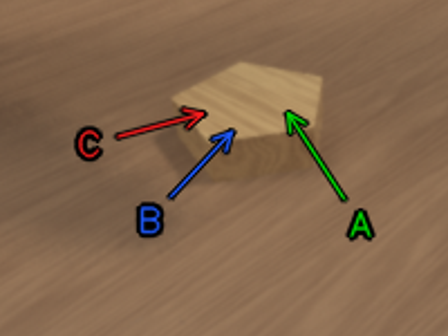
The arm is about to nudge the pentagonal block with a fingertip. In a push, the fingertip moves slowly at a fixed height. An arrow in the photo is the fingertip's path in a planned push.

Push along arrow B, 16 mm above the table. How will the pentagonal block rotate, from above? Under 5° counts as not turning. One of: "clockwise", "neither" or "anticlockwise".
neither
